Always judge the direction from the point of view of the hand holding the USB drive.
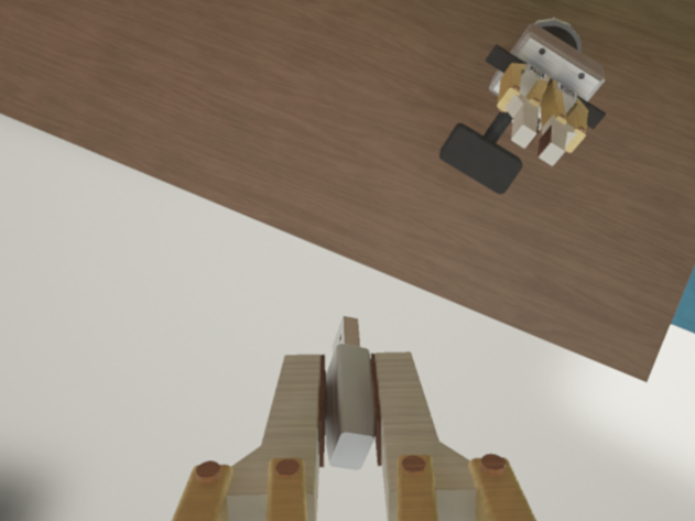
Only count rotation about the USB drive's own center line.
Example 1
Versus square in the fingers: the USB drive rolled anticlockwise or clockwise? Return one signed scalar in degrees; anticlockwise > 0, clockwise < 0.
-17
